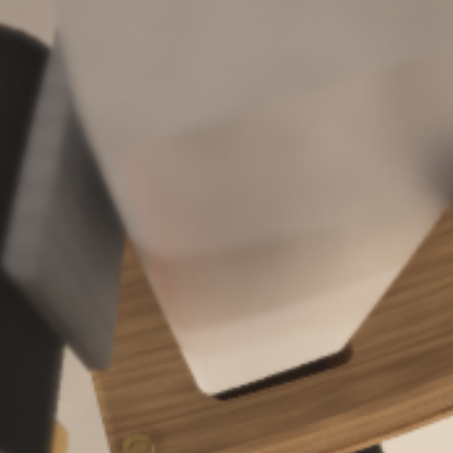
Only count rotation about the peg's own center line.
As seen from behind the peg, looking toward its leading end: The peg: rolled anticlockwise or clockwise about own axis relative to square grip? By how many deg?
20 degrees anticlockwise
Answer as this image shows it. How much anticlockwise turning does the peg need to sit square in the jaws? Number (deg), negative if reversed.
-20
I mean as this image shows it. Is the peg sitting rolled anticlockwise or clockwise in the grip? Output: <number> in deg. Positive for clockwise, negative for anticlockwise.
-20
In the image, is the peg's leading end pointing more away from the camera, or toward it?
away
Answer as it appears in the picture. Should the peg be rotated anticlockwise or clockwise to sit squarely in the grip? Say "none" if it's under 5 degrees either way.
clockwise
